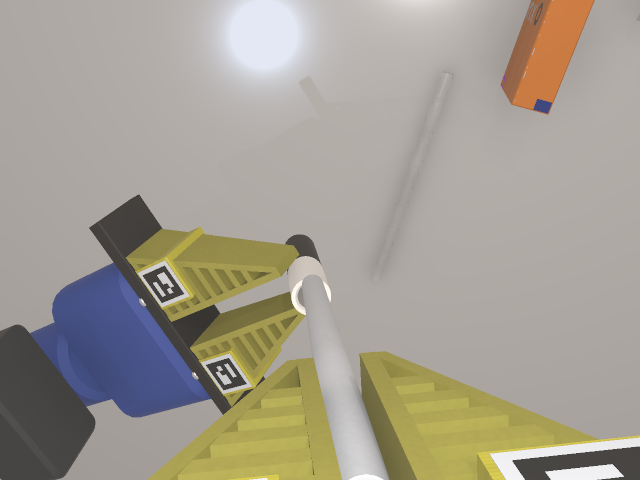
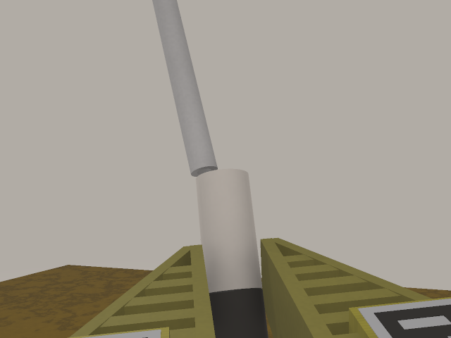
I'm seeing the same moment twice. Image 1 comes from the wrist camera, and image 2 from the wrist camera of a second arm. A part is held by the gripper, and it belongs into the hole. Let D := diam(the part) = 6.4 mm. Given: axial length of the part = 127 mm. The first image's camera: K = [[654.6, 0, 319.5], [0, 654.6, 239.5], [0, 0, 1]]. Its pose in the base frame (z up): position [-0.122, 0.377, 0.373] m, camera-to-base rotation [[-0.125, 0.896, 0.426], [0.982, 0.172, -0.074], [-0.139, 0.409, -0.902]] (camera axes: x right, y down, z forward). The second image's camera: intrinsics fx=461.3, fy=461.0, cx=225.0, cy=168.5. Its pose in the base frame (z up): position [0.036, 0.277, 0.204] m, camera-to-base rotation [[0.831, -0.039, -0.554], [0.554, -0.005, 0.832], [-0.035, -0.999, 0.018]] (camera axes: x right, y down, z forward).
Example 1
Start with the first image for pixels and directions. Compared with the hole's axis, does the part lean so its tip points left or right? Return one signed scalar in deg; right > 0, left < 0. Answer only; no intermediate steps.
0
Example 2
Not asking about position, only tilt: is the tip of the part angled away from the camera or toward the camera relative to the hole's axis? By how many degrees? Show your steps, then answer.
Tip at (312, 284)
50 mm back along its center line: (322, 325)
If it were straight, that would be at (330, 352)
The difference has a component of 28.1 px toward the camera
At about 4.24 px/mm, that's 28.1 / 4.24 = 6.6 mm
Its back end leans asin(6.6 / 50) = 8° that way, so its tip points away from the camera
=> away, 8°
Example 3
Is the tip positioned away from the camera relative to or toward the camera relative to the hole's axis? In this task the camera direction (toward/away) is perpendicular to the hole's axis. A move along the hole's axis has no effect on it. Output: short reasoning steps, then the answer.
The first image: tip at (312, 284), hole at (311, 296)
The second image: tip at (204, 171), hole at (222, 177)
Let g be the gap along the axis, d the offset away from the first image's camera, and s the offset to the right in the first image
s ≈ 1.2 mm
In the first image it looks -3.3 mm out along the axis: 0.33 g + 0.95 d - 0.01 s = -3.3
In the second image it looks 1.7 mm out along the axis: 0.96 g + 0.06 d - 0.28 s = 1.7
Solving: g = 2.4 mm, d = -4.3 mm
=> toward
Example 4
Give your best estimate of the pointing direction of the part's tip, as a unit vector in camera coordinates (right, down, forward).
[-0.05, -0.11, 0.99]
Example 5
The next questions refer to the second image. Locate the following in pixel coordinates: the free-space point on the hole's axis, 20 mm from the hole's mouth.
(213, 97)
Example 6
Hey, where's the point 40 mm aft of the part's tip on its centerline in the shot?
(171, 29)
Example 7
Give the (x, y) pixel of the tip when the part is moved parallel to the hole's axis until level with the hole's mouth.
(205, 181)
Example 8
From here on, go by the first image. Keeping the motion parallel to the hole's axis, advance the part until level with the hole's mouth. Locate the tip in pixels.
(311, 282)
